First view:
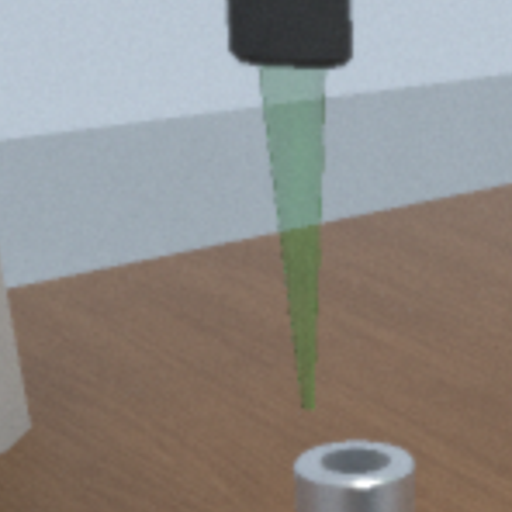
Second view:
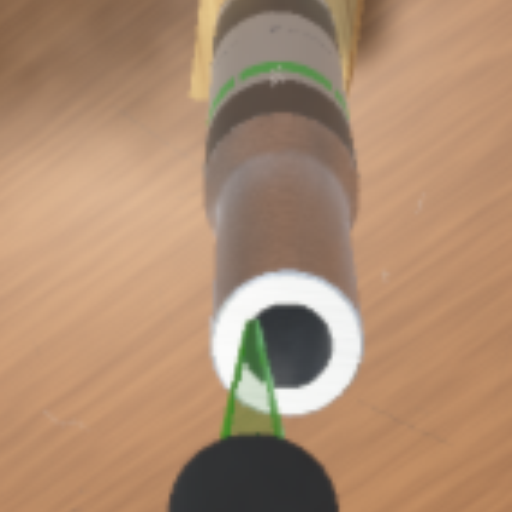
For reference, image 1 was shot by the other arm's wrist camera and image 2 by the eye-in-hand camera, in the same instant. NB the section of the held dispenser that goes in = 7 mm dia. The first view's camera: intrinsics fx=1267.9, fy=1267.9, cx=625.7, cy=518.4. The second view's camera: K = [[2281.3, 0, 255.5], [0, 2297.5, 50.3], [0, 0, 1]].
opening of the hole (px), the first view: (355, 460)
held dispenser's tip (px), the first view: (307, 408)
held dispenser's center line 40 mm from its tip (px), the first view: (291, 45)
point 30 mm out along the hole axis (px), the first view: (347, 214)
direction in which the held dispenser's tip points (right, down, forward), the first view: [-0.06, 0.92, 0.39]
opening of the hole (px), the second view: (287, 346)
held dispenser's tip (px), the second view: (251, 324)
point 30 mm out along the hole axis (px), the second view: (292, 480)
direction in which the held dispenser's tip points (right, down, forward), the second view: [0.00, -0.24, 0.97]
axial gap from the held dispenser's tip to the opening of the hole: 0.008 m
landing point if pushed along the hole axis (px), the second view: (251, 294)
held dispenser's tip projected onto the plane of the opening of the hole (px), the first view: (310, 471)
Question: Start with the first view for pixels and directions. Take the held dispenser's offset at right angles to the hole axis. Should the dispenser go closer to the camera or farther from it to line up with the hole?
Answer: Farther
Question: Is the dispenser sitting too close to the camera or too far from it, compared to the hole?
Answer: Too close
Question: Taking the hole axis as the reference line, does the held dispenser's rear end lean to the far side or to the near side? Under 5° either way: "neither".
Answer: neither
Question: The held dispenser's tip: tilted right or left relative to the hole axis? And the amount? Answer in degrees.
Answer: 0°
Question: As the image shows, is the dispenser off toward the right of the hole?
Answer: No
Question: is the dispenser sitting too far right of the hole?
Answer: no
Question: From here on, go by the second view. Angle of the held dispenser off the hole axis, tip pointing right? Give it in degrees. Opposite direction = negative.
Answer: 0
